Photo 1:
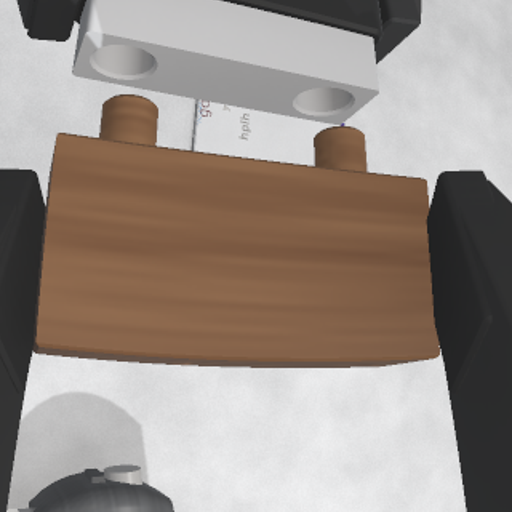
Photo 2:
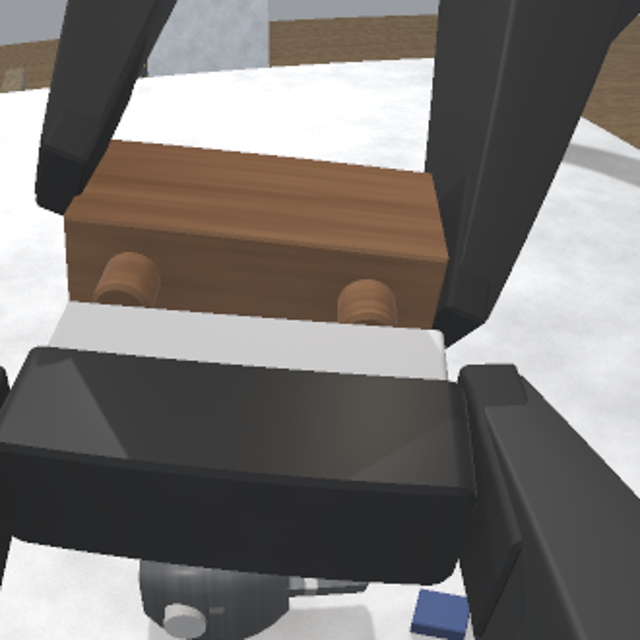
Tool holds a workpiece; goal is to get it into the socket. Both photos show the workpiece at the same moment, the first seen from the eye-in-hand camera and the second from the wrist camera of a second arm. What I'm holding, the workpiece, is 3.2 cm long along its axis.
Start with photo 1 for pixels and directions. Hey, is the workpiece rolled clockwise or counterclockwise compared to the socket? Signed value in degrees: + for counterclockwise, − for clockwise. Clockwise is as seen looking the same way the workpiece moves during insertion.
3
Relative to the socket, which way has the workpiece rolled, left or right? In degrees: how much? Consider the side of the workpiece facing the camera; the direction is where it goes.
Left, 3 degrees
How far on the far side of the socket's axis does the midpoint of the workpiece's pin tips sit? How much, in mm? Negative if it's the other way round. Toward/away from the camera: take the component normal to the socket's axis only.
0.3
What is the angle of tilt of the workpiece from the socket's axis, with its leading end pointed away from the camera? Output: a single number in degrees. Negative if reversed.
-2
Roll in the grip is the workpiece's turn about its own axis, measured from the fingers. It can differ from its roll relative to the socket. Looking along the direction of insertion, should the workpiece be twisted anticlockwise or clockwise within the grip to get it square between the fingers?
anticlockwise
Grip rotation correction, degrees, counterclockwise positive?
+18°
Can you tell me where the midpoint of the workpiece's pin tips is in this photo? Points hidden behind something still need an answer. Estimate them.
(239, 120)
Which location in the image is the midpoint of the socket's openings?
(228, 83)
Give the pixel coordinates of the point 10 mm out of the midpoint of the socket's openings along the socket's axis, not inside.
(227, 149)
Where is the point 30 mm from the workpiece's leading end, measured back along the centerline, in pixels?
(237, 344)
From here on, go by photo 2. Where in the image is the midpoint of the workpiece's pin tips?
(242, 325)
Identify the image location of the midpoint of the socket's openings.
(250, 359)
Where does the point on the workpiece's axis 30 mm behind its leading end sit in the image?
(264, 204)
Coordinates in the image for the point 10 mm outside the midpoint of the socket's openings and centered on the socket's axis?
(259, 306)
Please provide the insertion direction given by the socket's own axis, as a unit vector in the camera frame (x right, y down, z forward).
[-0.13, 0.55, -0.82]
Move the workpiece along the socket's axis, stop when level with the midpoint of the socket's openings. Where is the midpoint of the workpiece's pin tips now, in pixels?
(236, 356)
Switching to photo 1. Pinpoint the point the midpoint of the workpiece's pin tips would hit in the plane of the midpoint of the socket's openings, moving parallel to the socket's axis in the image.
(240, 84)
